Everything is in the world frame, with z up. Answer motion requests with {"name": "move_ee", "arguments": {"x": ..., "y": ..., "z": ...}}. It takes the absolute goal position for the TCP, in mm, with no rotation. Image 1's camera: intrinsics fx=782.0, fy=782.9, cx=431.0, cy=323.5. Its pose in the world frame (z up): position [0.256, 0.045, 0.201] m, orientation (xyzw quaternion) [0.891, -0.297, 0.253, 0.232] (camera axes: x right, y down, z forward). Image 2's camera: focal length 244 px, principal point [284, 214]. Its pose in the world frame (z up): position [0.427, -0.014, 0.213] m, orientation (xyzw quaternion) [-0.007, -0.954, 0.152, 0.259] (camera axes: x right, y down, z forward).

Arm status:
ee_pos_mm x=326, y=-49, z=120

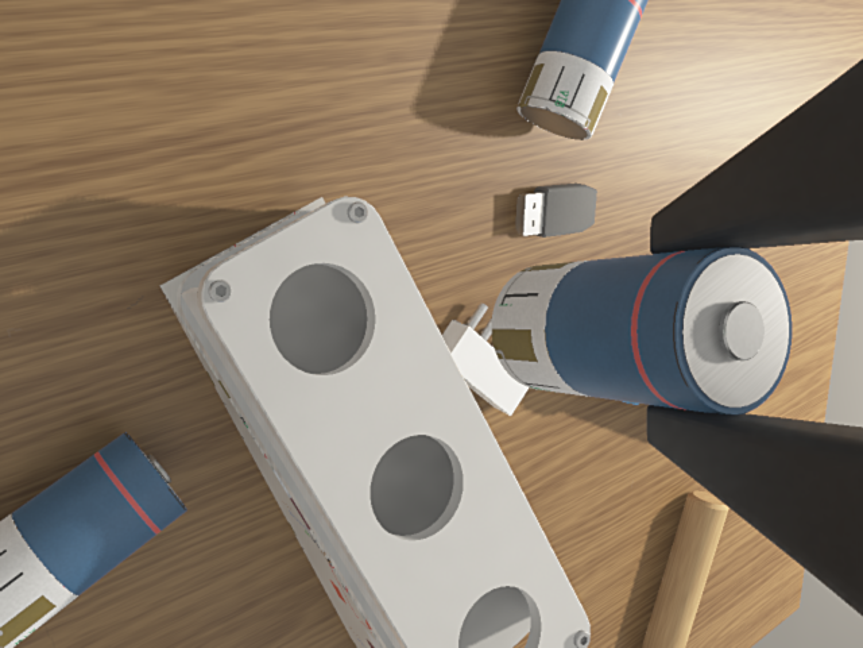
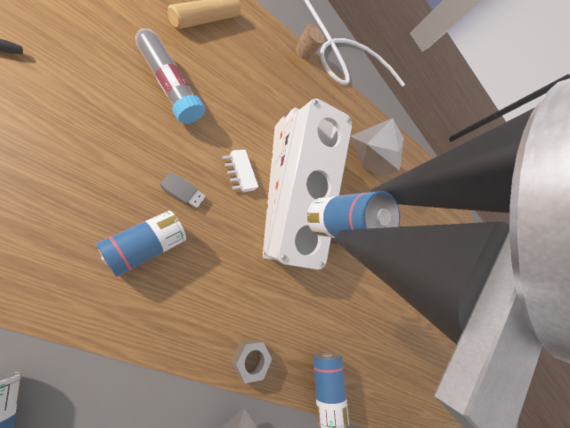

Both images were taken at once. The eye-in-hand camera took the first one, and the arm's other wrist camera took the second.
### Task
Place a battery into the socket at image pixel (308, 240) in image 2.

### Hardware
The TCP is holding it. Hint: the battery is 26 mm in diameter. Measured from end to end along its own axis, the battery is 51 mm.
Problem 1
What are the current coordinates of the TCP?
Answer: x=326, y=-49, z=120

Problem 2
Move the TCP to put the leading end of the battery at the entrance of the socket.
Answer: {"name": "move_ee", "arguments": {"x": 302, "y": -44, "z": 67}}

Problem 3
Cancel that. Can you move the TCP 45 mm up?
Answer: {"name": "move_ee", "arguments": {"x": 326, "y": -49, "z": 165}}
